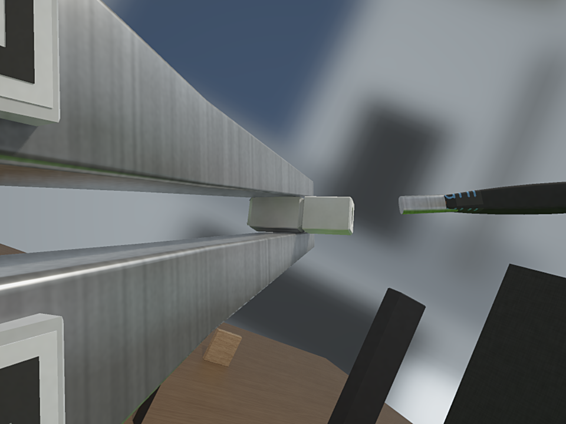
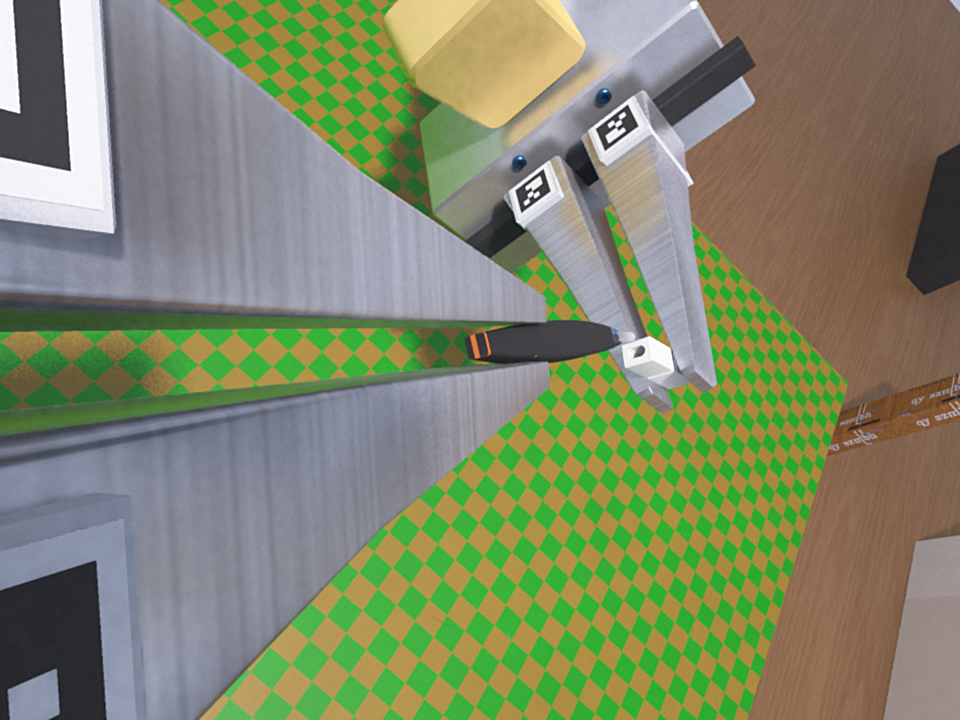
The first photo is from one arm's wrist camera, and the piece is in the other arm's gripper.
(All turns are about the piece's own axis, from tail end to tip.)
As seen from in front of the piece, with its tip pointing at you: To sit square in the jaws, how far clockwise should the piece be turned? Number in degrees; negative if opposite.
-11
